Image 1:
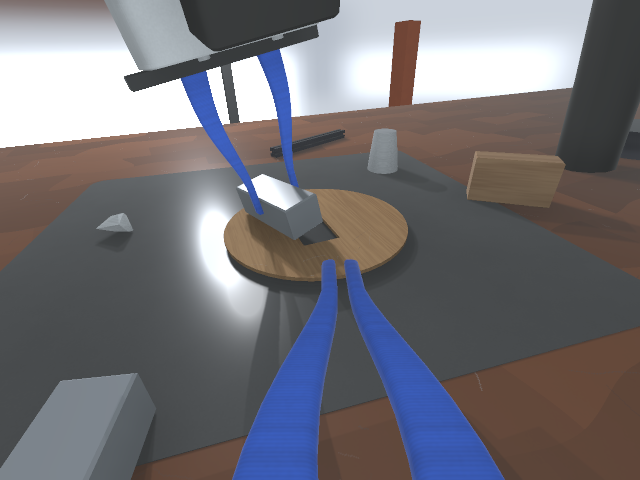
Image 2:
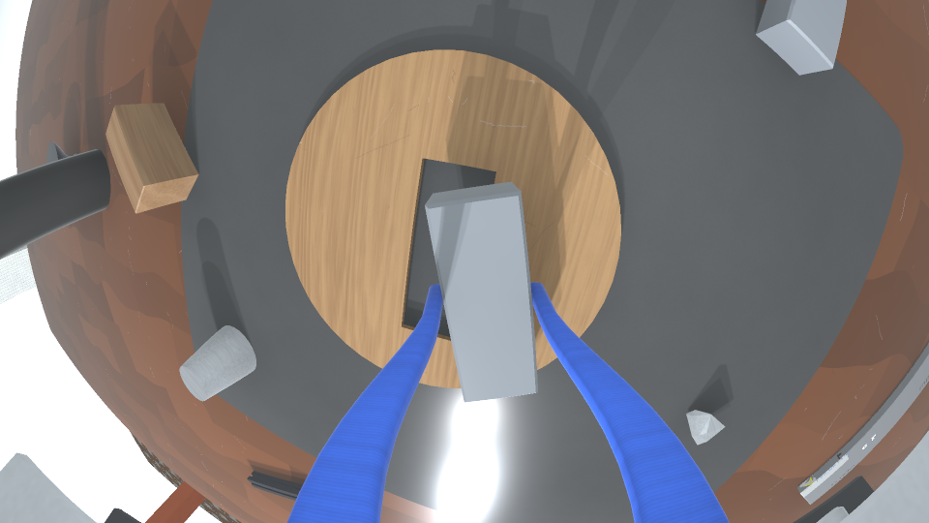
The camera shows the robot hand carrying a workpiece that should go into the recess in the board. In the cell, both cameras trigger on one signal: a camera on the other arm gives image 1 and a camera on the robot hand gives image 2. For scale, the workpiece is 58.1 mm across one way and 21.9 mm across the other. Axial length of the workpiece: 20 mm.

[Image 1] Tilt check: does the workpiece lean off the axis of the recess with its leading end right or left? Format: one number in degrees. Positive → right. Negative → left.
11
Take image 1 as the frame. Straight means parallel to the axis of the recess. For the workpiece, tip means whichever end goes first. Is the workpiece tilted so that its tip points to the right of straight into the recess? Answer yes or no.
yes
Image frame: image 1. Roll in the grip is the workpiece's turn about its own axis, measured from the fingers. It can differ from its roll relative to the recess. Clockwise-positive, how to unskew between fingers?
+8°
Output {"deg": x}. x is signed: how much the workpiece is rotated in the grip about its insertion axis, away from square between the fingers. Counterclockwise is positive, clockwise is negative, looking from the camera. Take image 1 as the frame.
{"deg": 8}
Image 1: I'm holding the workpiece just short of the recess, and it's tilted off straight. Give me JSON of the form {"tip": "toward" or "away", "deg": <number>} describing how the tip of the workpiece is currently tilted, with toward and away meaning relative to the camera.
{"tip": "away", "deg": 4}
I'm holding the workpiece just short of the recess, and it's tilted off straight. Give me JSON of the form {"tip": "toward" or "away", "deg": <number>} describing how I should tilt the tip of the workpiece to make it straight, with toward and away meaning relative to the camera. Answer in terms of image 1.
{"tip": "toward", "deg": 4}
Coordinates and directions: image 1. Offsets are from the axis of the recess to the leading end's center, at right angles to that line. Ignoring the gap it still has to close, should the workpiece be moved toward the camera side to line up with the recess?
No
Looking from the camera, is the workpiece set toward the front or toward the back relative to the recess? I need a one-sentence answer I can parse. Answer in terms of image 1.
It is set toward the front.
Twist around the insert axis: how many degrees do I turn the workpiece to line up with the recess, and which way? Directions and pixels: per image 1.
19°, clockwise
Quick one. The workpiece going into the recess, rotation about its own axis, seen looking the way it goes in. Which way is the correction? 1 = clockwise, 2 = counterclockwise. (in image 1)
1
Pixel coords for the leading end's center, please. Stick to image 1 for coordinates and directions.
x=281, y=217
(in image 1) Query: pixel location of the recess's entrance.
x=305, y=220
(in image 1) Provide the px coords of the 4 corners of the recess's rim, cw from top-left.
x=277, y=206, x=306, y=200, x=340, y=237, x=303, y=245
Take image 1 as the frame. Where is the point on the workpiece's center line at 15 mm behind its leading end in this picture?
x=274, y=197
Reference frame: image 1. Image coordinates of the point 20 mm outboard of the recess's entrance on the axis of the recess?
x=303, y=191
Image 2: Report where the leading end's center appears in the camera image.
x=486, y=282
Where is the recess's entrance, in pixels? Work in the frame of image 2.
x=443, y=257
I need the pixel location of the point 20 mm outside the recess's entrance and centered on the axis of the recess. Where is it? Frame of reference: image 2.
x=423, y=280
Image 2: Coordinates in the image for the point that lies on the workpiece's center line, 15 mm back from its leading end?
x=488, y=305
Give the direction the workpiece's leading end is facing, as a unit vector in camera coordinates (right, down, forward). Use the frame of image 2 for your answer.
[0.01, -0.33, 0.94]
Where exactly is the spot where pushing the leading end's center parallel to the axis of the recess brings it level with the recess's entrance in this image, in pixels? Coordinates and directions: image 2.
x=488, y=277
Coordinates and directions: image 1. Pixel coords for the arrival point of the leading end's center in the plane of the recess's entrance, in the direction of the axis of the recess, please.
x=282, y=222
